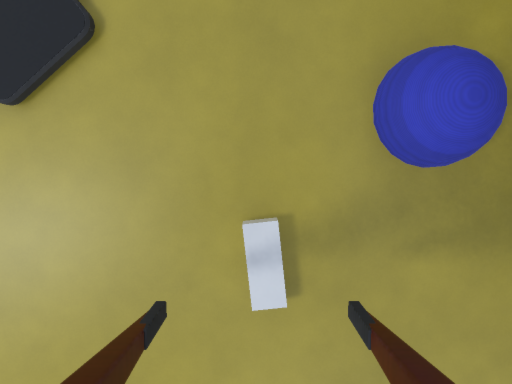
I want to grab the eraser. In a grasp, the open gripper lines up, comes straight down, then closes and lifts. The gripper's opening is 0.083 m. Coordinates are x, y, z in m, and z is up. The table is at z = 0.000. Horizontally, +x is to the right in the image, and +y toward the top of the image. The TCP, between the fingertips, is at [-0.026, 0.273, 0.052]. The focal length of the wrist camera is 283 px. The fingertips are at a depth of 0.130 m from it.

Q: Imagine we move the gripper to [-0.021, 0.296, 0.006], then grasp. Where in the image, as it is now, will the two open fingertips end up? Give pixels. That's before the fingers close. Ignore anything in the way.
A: [198, 235] and [333, 235]

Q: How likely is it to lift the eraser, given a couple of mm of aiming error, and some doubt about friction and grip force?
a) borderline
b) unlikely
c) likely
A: c

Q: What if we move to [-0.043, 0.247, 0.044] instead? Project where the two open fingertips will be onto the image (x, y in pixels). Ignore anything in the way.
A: [139, 350] and [307, 350]

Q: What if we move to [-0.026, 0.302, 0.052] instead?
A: [165, 247] and [349, 247]
